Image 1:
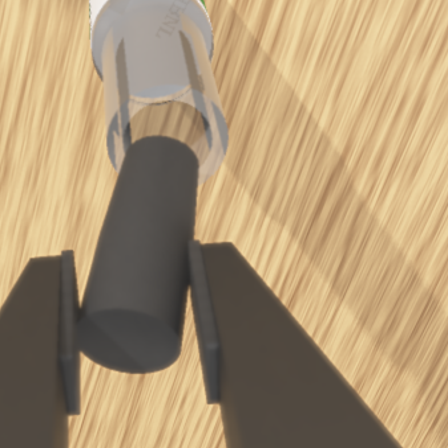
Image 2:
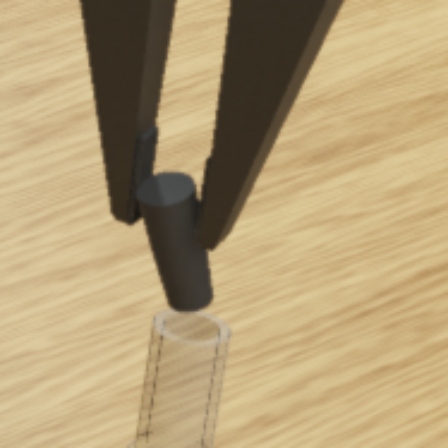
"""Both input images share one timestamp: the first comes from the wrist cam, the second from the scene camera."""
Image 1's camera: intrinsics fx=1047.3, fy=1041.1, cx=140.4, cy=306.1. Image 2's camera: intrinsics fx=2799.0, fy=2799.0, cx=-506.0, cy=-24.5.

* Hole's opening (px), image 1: [167, 141]
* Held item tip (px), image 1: [161, 163]
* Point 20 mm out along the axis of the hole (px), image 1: [180, 221]
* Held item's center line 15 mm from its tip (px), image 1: [144, 254]
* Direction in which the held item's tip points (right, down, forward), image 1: [0.14, -0.78, 0.61]
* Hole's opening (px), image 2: [191, 326]
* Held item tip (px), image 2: [190, 298]
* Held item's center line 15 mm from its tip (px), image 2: [177, 239]
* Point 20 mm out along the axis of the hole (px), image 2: [205, 239]
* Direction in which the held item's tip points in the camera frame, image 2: [0.29, 0.84, 0.45]
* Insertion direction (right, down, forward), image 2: [-0.04, 0.92, 0.38]
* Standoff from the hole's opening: 6.1 mm
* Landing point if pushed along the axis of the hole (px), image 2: [186, 324]
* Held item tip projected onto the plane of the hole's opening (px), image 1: [158, 141]

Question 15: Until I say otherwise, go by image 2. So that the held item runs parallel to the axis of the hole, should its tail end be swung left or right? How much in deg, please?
17° right

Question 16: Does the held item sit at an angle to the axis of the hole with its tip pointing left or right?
Right

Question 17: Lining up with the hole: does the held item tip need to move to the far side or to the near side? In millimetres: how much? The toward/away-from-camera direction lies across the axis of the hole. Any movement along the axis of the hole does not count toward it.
0.5 mm to the near side

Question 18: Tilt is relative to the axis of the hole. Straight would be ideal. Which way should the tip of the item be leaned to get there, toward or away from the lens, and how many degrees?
Toward the lens, 11°

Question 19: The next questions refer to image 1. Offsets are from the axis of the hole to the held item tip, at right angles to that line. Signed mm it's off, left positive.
1.2 mm
